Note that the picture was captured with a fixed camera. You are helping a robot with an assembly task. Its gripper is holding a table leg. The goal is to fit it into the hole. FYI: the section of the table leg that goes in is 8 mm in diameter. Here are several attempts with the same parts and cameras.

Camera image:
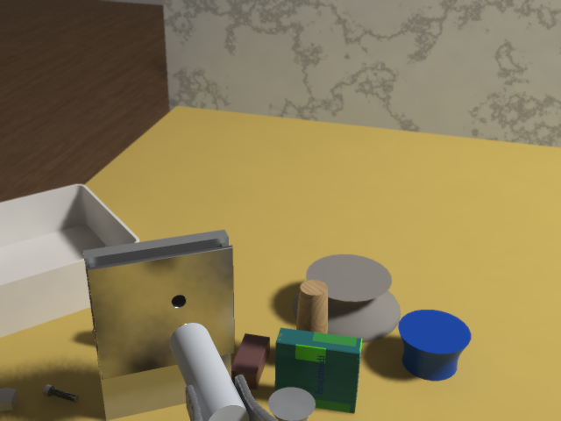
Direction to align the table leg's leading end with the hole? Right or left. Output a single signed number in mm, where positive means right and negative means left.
2.7

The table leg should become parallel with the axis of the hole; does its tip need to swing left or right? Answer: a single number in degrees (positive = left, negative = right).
-3

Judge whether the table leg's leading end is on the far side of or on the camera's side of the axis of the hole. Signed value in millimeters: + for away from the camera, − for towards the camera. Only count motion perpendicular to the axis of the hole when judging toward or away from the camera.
-6.3

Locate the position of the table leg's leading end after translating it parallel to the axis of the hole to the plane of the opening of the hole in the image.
[172, 295]

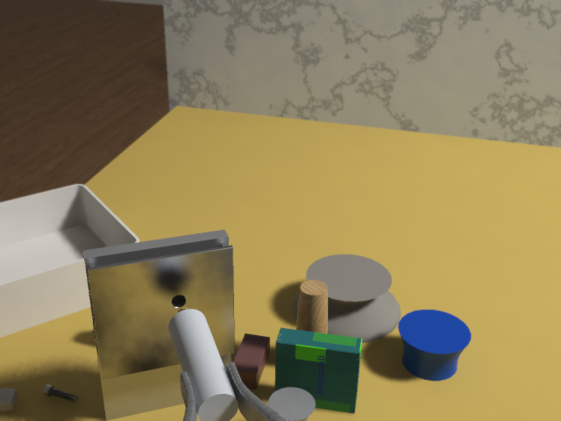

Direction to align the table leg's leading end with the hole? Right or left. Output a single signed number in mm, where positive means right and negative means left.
0.0

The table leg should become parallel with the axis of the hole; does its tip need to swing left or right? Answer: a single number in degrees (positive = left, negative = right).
0

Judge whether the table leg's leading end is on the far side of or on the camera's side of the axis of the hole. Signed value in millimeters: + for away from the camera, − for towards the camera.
0.0

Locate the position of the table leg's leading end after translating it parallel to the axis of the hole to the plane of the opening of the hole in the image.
[178, 301]

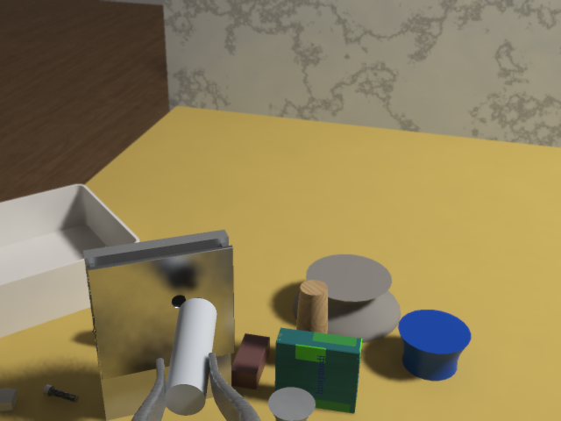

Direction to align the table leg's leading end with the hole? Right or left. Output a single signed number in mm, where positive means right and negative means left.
-12.2

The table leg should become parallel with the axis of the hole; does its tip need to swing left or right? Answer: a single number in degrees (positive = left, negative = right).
17

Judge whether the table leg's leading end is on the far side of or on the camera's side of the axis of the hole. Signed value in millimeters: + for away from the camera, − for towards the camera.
-0.4

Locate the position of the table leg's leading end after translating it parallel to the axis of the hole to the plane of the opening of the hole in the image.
[196, 293]
